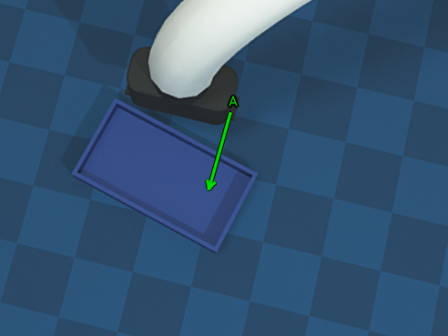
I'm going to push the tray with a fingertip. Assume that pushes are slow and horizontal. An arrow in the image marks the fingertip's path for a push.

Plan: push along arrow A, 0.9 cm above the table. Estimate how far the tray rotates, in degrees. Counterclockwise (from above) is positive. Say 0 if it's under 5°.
-24
